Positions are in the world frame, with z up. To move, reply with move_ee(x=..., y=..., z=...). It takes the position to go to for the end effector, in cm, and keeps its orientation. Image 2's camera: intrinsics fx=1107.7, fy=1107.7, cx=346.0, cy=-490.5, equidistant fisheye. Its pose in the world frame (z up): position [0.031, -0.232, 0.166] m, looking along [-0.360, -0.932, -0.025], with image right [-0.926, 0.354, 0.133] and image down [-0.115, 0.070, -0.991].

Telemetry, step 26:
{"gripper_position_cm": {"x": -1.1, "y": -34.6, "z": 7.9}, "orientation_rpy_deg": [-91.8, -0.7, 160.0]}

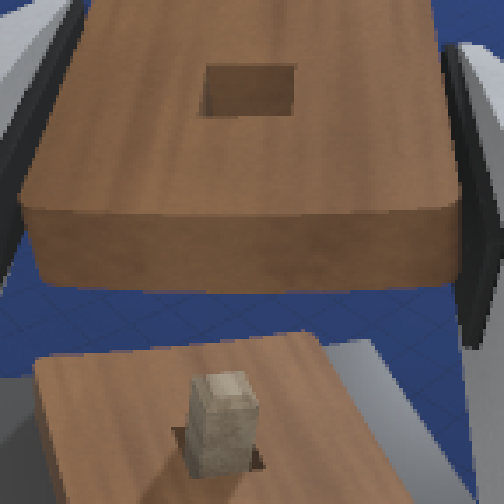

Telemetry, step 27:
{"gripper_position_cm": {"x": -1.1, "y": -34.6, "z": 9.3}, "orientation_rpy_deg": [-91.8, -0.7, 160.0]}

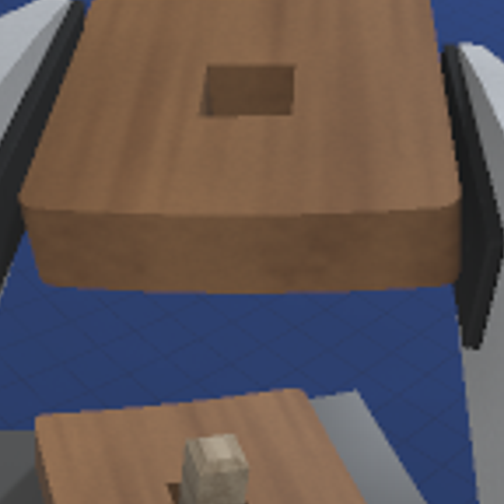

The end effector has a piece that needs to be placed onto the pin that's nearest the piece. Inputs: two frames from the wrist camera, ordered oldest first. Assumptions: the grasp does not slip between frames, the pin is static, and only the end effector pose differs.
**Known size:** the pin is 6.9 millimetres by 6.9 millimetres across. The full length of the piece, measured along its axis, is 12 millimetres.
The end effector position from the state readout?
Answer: {"x": -1.1, "y": -34.6, "z": 9.3}
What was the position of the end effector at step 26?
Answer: {"x": -1.1, "y": -34.6, "z": 7.9}
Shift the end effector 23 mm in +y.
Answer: move_ee(x=-1.1, y=-32.3, z=9.3)
